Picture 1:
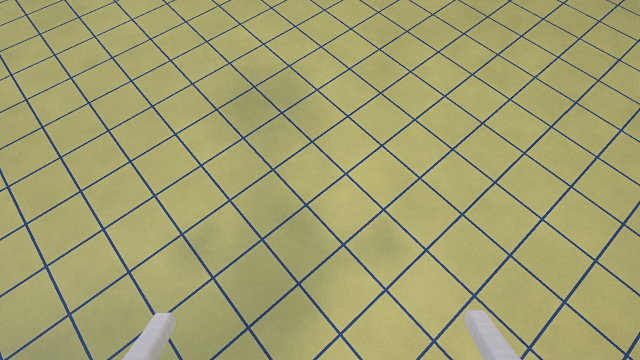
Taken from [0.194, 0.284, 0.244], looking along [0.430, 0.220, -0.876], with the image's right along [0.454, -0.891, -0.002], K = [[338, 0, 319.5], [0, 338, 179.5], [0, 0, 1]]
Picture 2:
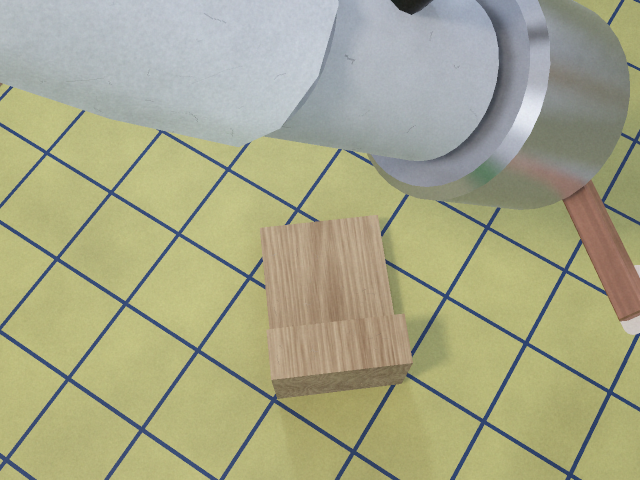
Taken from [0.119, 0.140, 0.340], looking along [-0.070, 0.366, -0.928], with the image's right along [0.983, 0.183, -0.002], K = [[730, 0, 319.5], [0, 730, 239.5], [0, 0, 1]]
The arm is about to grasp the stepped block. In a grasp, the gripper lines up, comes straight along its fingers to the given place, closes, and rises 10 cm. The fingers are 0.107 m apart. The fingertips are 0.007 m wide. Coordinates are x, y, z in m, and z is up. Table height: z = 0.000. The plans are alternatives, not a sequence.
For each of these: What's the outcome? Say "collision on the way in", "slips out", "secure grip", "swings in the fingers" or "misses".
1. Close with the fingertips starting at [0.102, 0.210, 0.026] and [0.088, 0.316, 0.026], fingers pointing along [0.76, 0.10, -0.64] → collision on the way in
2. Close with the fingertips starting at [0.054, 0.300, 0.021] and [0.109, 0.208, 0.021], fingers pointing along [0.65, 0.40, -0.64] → collision on the way in
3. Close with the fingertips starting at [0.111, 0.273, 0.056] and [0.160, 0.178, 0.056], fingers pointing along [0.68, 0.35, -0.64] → misses
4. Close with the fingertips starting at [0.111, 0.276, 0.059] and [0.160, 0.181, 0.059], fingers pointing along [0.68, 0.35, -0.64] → misses
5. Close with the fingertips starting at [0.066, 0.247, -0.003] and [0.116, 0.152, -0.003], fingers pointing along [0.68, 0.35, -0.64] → collision on the way in
